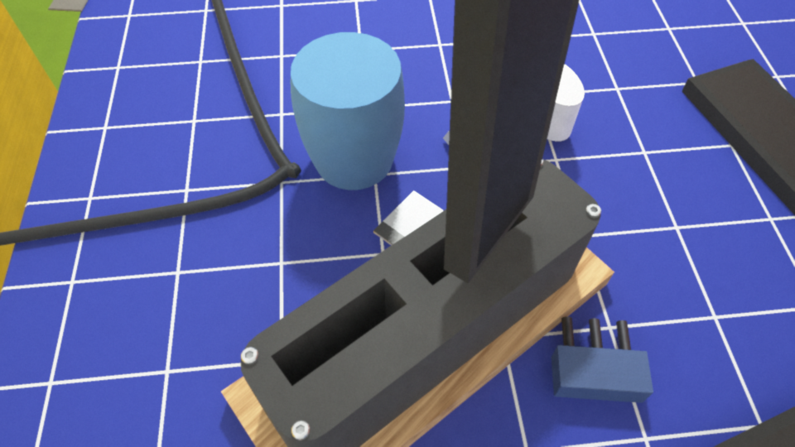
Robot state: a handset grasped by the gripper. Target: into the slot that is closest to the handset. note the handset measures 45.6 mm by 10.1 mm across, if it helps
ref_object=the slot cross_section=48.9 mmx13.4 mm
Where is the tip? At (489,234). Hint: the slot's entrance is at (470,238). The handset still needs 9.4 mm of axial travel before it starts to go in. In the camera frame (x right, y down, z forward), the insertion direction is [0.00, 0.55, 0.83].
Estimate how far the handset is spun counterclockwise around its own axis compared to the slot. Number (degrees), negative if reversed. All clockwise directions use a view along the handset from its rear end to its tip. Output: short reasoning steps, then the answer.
Across its tip, its midline runs from (481,229) to (498,238)
Matched to the slot, that would run from (483,228) to (496,240)
So it's rolled about 15° counterclockwise
=> 15
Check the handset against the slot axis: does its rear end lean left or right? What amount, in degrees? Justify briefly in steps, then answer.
Tip at (489,234)
50 mm back along its center line: (503,142)
If it were straight, that would be at (510,144)
The difference has a component of 7.6 px left
At about 3.36 px/mm, that's 7.6 / 3.36 = 2.3 mm
Its rear end leans asin(2.3 / 50) = 3° that way, so its tip points right
=> left, 3°
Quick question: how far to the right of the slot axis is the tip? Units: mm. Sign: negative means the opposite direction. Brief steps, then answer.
Tip at (489,234), slot at (470,238)
Gap along the axis ≈ 9.4 mm
Pushed straight in, it lands at (486,247)
Its miss has a component of 18.3 px right
Scale that way ≈ 2.63 px/mm
Offset = 18.3 / 2.63 = 7.0 mm
=> 7.0
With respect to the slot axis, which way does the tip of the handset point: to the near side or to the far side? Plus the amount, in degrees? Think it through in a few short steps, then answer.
Tip at (489,234)
50 mm back along its center line: (503,142)
If it were straight, that would be at (510,144)
The difference has a component of 0.5 px to the far side
At about 2.5 px/mm, that's 0.5 / 2.5 = 0.2 mm
Its rear end leans asin(0.2 / 50) = 0° that way
=> 0°
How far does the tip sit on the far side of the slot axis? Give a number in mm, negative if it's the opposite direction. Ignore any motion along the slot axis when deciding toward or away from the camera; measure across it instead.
-2.3
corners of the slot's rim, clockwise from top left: (409,260), (504,196), (527,217), (432,285)
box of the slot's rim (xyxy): [409, 196, 527, 285]
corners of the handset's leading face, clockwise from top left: (511,191), (527,200), (466,280), (449,270)
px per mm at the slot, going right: 2.6
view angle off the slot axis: 33°
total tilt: 3°
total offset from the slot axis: 7.3 mm
